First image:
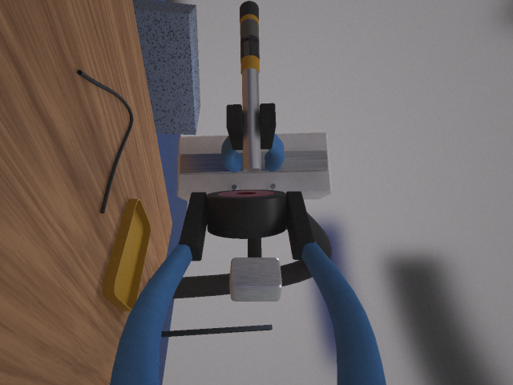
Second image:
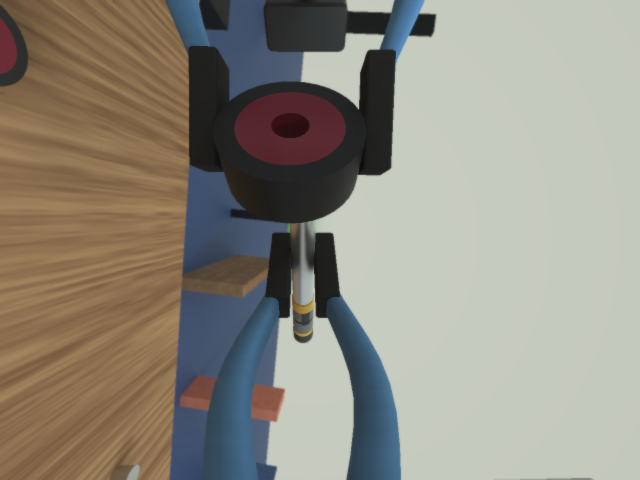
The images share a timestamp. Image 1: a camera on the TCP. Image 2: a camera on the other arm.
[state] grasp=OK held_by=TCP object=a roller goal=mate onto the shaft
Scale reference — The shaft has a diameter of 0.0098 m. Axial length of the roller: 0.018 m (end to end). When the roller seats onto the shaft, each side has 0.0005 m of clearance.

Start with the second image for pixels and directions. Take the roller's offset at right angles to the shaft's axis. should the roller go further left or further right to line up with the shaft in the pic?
further right
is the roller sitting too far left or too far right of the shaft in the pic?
too far left
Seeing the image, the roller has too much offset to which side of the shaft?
The left
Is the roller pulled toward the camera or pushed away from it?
pushed
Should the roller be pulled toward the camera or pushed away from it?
pulled
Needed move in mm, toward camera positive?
3.5 mm
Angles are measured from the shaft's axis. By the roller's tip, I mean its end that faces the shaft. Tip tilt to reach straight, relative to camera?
11.8° toward the camera.
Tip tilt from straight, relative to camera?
11.8° away from the camera.
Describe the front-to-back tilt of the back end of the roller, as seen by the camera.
Leaning toward the camera
